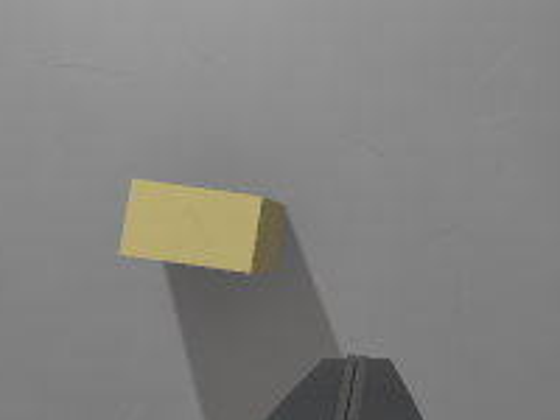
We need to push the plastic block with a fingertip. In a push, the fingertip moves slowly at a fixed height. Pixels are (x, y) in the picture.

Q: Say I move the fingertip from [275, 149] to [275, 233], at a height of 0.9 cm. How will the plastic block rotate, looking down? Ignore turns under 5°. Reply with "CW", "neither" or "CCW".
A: CW
